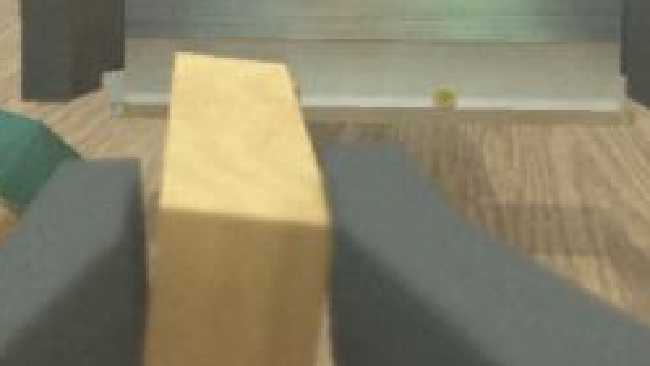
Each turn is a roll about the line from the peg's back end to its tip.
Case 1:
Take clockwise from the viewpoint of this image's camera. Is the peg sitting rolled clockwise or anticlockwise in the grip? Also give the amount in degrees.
10° clockwise
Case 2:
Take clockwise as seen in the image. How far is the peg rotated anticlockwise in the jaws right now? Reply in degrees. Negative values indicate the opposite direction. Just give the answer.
-10
